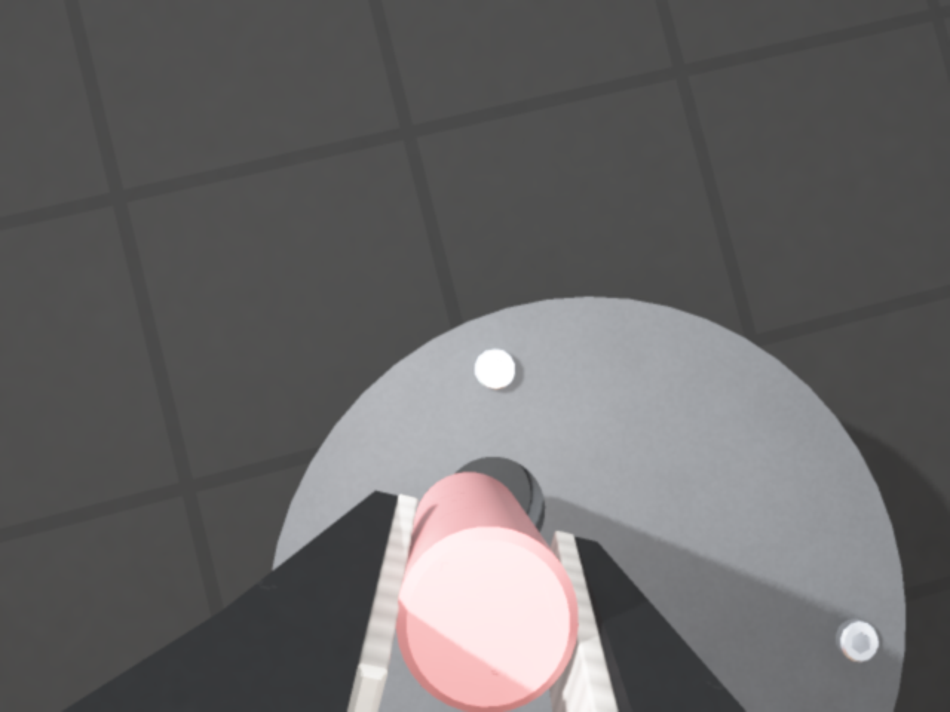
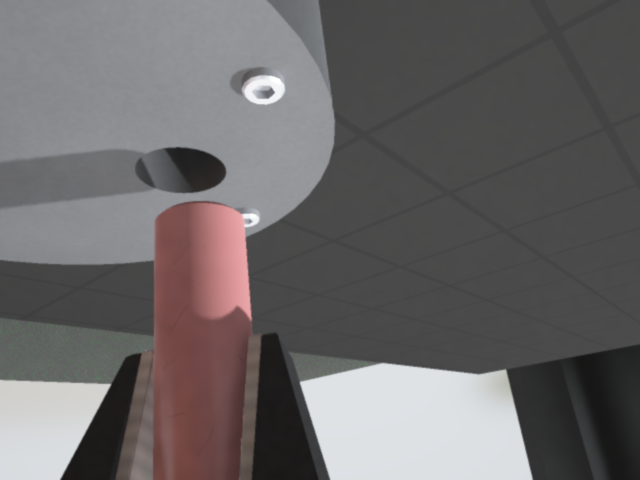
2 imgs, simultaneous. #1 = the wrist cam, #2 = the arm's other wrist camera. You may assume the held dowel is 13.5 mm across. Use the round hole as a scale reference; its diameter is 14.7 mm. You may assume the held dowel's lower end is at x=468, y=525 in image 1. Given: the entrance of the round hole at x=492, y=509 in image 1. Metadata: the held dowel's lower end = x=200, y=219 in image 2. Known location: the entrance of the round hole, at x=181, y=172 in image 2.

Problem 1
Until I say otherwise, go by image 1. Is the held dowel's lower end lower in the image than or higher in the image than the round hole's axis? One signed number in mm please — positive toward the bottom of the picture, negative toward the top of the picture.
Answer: +0.3
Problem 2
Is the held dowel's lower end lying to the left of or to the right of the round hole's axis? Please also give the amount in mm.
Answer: 4.0 mm left
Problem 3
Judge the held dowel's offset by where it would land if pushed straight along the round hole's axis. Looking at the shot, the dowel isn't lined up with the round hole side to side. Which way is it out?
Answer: Left
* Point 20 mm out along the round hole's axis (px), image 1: x=509, y=538
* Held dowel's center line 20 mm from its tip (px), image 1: x=475, y=561
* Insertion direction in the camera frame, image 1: [-0.07, 0.05, 1.00]
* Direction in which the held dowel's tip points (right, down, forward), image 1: [-0.05, 0.06, 1.00]
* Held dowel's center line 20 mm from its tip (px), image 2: x=204, y=346
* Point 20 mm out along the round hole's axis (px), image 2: x=180, y=286
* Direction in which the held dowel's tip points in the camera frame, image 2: [-0.13, -0.91, 0.40]
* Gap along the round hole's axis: 10.0 mm
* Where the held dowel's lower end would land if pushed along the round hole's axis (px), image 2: x=199, y=163
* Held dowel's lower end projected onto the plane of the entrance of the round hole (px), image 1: x=464, y=512
